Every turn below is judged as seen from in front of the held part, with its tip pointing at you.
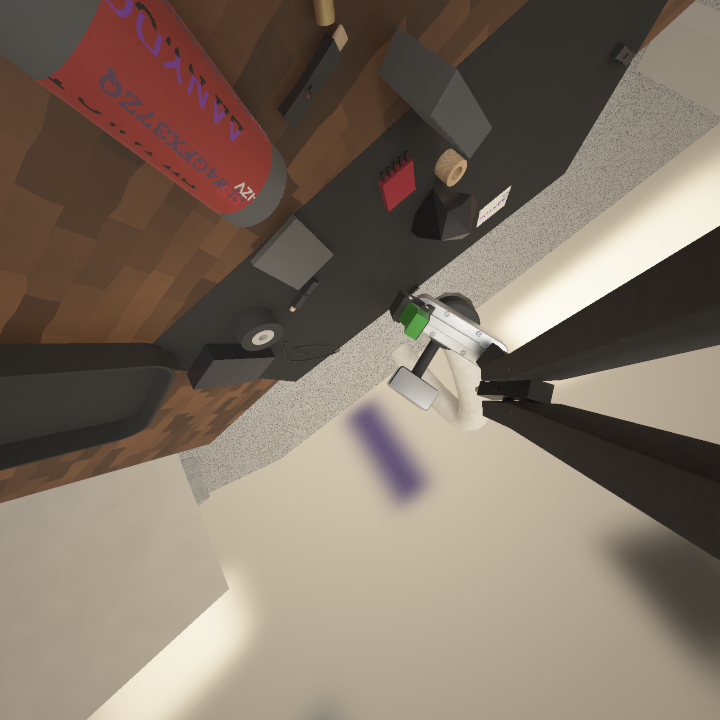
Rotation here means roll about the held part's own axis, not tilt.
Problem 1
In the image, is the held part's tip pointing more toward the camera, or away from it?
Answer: Away
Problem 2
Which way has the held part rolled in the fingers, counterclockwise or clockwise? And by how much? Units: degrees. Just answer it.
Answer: 16° counterclockwise
